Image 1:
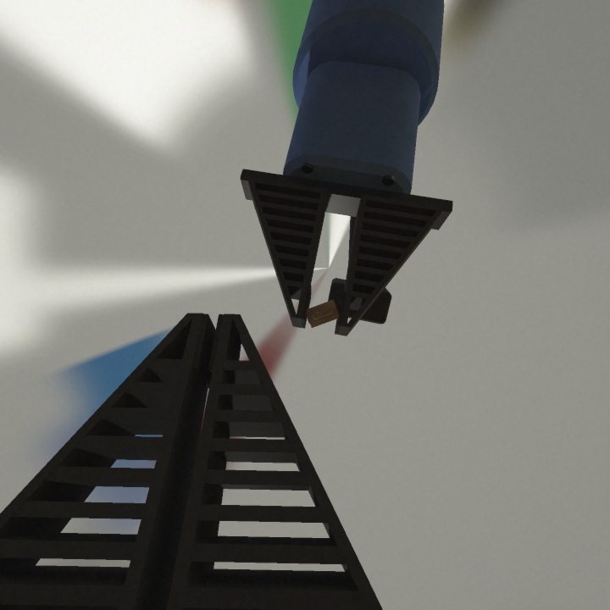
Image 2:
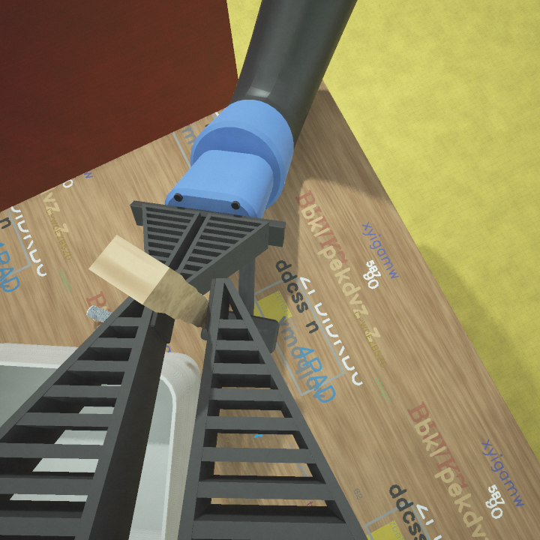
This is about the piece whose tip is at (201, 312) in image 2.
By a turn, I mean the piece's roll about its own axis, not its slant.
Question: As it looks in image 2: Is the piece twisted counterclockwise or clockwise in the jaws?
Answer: clockwise
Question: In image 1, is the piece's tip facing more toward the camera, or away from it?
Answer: toward
